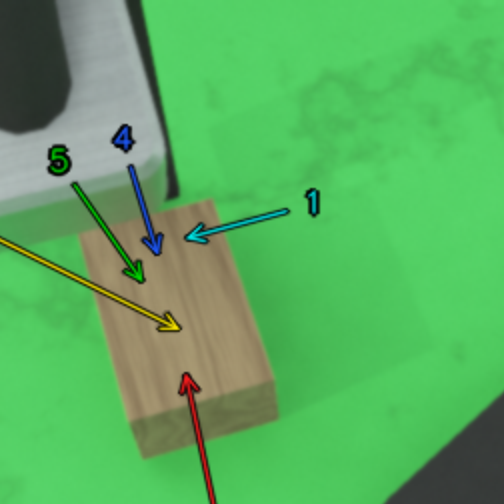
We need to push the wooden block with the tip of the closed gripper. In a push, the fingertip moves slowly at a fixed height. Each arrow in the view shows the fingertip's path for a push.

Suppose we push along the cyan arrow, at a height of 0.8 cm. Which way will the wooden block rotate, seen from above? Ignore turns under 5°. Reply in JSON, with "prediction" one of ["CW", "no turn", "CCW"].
{"prediction": "CCW"}
